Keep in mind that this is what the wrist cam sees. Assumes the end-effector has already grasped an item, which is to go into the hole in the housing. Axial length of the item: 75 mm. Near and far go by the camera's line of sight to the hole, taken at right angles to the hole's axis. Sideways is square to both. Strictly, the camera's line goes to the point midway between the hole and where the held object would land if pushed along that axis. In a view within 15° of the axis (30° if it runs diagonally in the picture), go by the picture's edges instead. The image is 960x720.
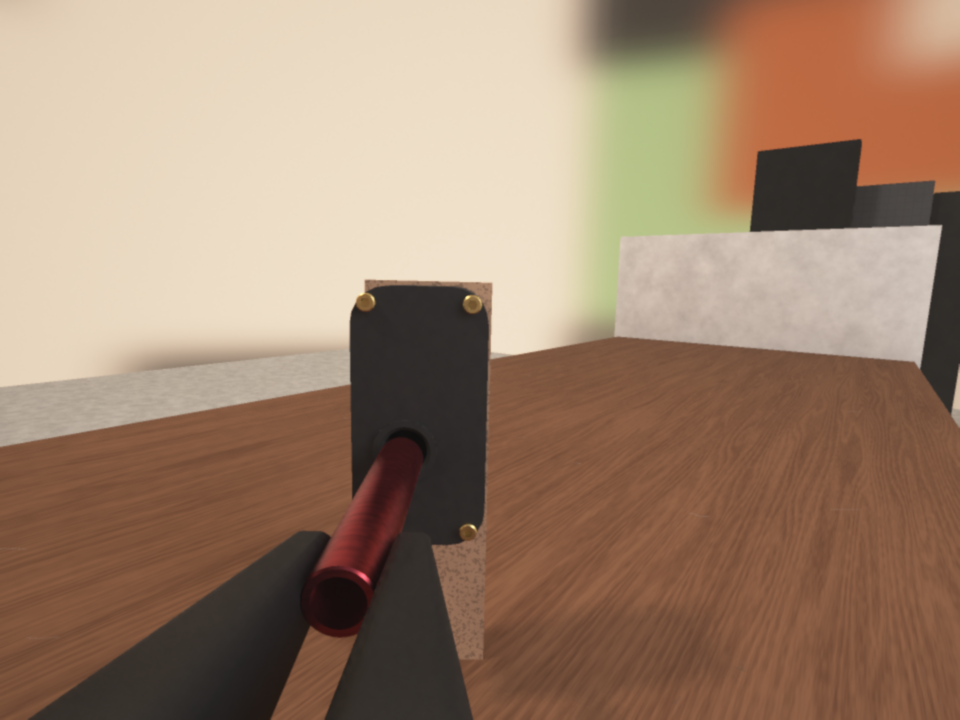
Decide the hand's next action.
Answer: It's lined up and straight, so push it straight in.
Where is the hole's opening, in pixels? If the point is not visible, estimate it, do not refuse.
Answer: [404, 452]
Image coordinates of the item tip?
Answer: [401, 458]
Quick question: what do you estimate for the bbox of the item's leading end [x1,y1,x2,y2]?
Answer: [379, 437, 422, 478]
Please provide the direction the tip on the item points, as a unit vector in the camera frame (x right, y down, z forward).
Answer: [-0.02, -0.15, 0.99]
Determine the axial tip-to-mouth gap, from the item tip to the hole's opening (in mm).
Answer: 6 mm
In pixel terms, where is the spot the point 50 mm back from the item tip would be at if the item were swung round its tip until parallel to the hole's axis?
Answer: [368, 534]
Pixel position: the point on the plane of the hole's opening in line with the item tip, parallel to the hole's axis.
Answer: [403, 452]
